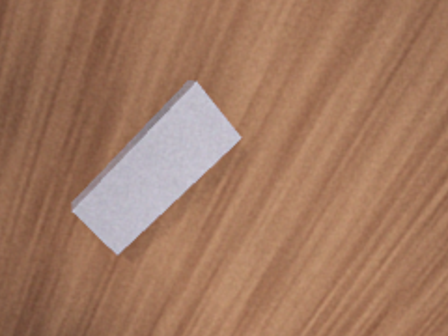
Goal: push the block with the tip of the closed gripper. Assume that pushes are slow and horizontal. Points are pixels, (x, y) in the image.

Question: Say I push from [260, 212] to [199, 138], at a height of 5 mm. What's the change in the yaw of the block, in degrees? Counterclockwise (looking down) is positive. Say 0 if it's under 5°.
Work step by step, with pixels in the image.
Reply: In the image, it goes mostly up.
The center of mass is at [151, 172].
The push's line passes right of the center of mass.
Pushing up, right of the center of mass, turns it counterclockwise.
Answer: 44
